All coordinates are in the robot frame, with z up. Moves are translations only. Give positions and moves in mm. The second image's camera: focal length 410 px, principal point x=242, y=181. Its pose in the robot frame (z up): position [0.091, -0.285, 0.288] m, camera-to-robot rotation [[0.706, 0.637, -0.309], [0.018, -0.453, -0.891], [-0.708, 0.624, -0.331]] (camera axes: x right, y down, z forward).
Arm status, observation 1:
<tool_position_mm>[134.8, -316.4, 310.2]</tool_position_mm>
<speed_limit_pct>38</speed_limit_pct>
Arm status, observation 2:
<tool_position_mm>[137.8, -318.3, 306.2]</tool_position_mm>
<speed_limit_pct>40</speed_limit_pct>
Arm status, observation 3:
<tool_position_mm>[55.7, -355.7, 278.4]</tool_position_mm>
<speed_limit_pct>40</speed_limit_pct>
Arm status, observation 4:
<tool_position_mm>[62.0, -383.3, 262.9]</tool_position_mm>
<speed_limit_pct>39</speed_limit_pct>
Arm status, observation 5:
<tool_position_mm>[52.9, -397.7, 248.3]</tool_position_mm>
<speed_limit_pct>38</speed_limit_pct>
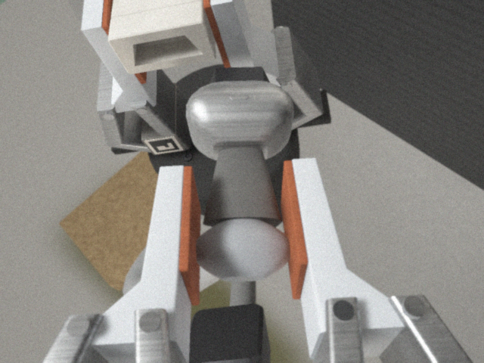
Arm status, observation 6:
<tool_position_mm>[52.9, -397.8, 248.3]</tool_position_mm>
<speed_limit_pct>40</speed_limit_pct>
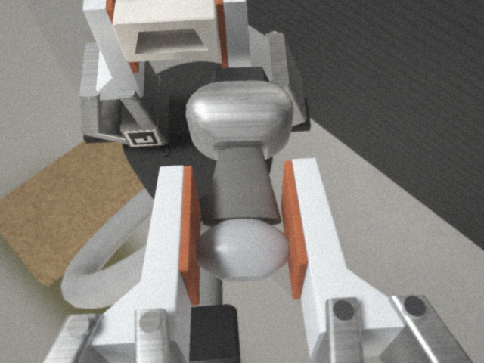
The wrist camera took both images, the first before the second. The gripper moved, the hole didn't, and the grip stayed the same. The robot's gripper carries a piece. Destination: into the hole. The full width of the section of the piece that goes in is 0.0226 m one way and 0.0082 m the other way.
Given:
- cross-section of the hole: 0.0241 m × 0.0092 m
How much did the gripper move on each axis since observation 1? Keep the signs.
[-81.9, -81.4, -61.9]
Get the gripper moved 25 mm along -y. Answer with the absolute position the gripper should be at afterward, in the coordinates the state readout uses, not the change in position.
[52.9, -422.8, 248.3]
